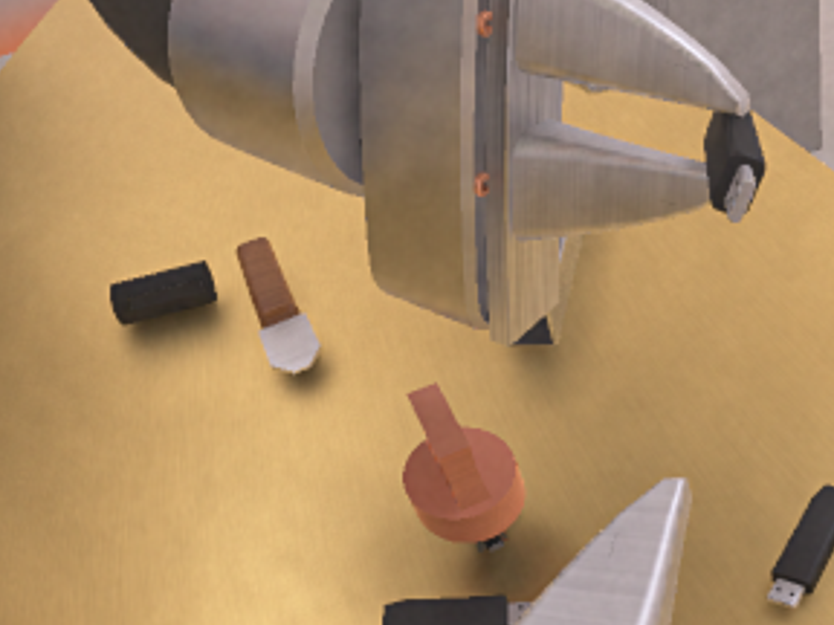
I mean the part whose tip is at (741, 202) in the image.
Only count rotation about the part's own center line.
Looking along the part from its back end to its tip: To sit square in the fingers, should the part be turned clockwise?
Yes

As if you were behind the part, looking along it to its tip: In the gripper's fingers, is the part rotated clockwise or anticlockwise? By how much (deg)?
16.1° anticlockwise

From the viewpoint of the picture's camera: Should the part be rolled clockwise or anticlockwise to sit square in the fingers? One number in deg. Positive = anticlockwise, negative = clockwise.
16.1
